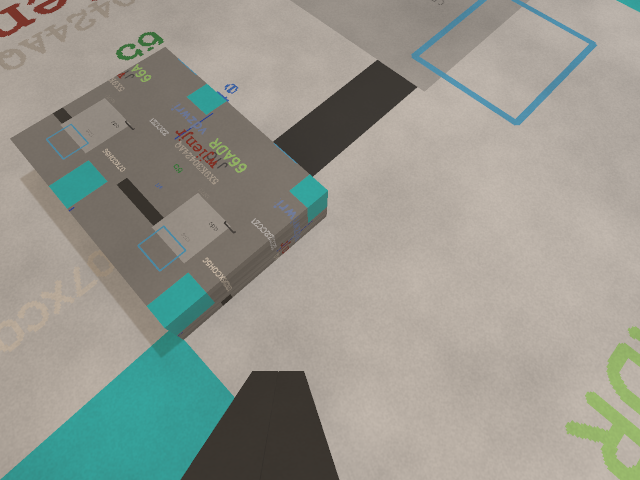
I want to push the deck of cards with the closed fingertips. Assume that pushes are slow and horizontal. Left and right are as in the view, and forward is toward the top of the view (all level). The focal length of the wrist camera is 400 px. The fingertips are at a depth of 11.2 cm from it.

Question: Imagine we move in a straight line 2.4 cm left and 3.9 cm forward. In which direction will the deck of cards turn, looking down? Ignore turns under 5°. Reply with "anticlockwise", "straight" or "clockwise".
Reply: straight
